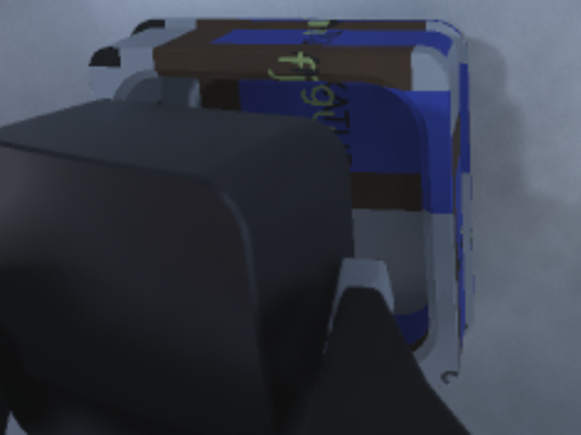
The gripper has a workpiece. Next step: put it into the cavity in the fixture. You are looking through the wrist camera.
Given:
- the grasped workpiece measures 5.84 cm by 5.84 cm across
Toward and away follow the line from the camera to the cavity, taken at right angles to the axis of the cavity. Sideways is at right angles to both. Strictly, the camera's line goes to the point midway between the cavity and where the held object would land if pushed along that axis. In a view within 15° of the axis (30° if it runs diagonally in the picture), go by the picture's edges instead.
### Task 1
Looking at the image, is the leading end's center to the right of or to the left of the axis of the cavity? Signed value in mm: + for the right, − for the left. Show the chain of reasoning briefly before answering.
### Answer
Leading end at (212, 259), cavity at (268, 233)
Gap along the axis ≈ 15.1 mm
Pushed straight in, it lands at (240, 224)
Its miss has a component of 27.5 px to the left
Scale that way ≈ 4.92 px/mm
Offset = 27.5 / 4.92 = 5.6 mm
=> -5.6
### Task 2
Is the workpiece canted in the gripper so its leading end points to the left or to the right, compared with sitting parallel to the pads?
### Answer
right
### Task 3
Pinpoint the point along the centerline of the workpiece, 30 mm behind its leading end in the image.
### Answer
(116, 329)
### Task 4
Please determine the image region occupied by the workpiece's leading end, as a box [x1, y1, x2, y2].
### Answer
[82, 97, 366, 412]
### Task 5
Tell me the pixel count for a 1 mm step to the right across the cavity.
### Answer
4.9
